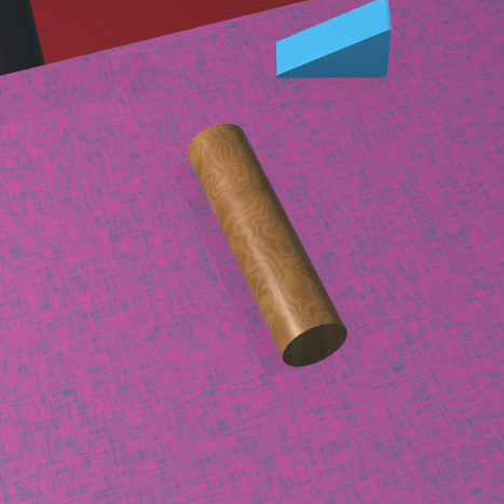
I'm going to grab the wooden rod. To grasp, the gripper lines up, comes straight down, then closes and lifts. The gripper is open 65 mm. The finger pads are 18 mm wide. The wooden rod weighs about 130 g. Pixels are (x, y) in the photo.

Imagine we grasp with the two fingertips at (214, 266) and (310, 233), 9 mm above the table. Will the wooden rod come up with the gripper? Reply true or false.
true
